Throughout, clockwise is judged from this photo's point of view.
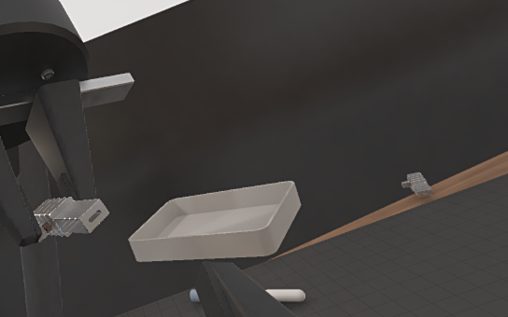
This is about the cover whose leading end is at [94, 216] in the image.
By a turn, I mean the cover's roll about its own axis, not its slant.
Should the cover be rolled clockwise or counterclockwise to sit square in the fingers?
Clockwise
